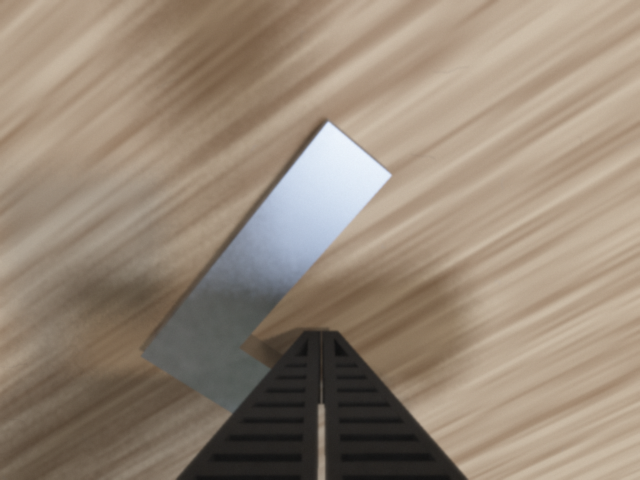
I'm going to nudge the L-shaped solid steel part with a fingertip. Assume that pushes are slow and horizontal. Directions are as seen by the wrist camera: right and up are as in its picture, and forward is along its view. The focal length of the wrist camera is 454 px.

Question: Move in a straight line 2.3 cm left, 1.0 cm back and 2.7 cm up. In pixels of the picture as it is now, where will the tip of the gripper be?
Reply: (250, 261)

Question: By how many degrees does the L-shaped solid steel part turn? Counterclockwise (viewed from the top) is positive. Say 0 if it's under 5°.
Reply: 9
